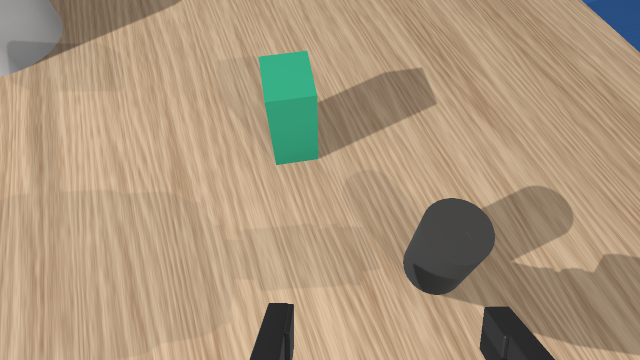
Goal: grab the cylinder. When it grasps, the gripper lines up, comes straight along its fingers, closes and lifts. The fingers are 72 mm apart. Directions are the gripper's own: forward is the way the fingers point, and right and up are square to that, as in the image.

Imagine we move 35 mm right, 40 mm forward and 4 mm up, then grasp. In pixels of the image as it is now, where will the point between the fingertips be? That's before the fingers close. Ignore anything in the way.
(450, 270)

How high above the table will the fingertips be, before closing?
37 mm

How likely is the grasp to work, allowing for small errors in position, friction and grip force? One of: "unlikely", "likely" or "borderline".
borderline
